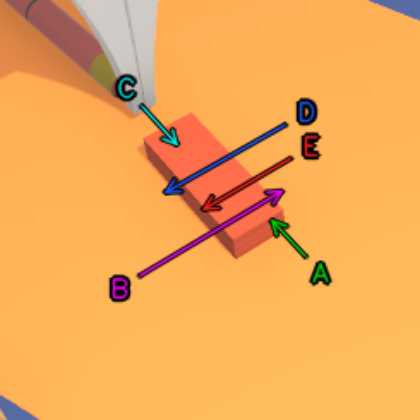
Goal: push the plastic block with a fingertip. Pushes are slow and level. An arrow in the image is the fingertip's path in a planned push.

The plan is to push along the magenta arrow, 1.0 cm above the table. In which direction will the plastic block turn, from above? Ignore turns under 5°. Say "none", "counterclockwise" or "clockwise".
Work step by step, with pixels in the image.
The push goes from [139, 275] to [281, 191].
In the image, it goes mostly right.
The center of mass is at [212, 183]. Projected to the push's height, it's at [212, 178].
The push's line passes below the center of mass.
Pushing right, below the center of mass, turns it counterclockwise.
Answer: counterclockwise
